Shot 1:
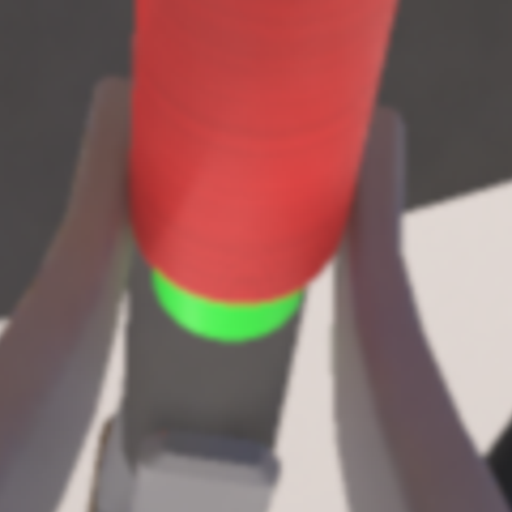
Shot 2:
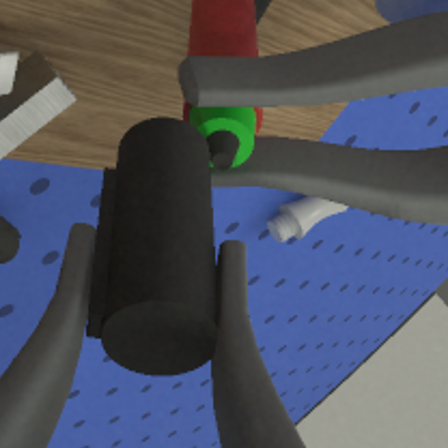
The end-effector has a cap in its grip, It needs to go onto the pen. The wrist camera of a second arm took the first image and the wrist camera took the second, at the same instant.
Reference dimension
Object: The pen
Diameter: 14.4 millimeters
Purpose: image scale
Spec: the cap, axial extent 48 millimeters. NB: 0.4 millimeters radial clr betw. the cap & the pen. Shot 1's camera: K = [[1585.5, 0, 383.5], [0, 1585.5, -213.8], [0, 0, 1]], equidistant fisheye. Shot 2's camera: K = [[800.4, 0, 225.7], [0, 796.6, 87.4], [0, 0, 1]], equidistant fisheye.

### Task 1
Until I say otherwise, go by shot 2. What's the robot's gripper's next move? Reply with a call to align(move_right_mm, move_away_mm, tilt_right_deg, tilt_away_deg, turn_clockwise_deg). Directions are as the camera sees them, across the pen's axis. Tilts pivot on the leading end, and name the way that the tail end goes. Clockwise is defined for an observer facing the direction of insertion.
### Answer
align(11.7, 1.7, -3, 0, 0)
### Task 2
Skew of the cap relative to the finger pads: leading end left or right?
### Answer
Left
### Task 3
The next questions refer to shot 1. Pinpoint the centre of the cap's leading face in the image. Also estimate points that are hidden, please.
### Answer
[227, 203]
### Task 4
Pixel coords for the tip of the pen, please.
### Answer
[224, 308]
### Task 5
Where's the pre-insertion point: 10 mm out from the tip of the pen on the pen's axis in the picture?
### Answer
[218, 359]
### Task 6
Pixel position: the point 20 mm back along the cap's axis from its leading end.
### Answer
[213, 315]
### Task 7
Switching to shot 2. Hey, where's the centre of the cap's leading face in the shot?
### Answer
[163, 154]
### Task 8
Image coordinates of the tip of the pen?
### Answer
[222, 161]
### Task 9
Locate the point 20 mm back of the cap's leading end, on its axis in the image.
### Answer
[162, 220]
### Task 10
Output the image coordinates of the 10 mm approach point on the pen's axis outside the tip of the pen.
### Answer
[222, 193]
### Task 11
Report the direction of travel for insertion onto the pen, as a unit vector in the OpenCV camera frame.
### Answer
[0.00, -0.53, 0.85]
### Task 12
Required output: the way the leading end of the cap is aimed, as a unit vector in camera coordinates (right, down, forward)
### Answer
[-0.05, -0.53, 0.85]
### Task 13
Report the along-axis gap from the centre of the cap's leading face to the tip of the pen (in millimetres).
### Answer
1
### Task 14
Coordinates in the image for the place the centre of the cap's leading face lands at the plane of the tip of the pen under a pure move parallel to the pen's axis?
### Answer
[164, 151]
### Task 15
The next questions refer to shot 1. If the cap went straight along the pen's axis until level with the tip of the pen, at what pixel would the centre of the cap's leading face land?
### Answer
[227, 198]
